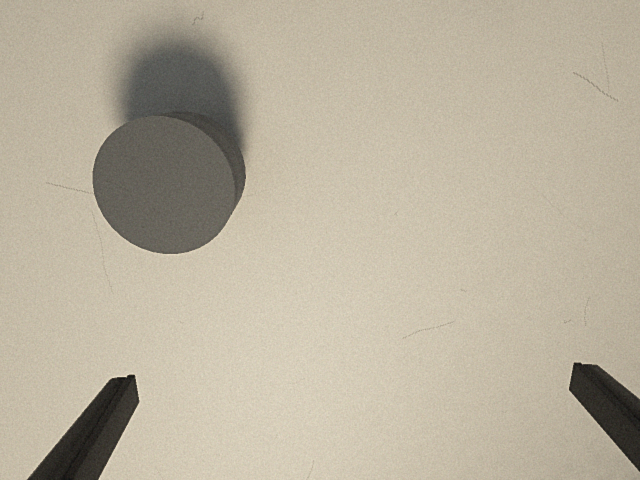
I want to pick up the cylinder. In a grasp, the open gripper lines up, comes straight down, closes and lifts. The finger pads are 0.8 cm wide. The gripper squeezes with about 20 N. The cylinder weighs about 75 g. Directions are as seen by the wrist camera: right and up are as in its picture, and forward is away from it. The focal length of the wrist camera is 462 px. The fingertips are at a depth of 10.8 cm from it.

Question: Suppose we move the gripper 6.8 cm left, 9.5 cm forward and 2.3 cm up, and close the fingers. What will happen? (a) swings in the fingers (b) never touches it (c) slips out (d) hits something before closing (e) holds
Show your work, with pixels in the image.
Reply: Open fingertips: (66, 265) and (298, 260)
Their height above the table: 2.5 cm
Way in: clear.
Between the pads: nothing. They close 0.4 cm to the side of it.
Answer: b
